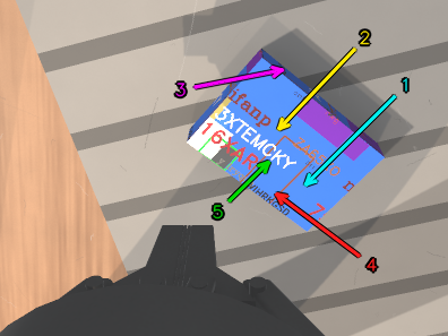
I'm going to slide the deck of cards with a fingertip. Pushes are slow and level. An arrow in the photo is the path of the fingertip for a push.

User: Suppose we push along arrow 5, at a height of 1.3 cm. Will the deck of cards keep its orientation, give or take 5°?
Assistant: Yes.
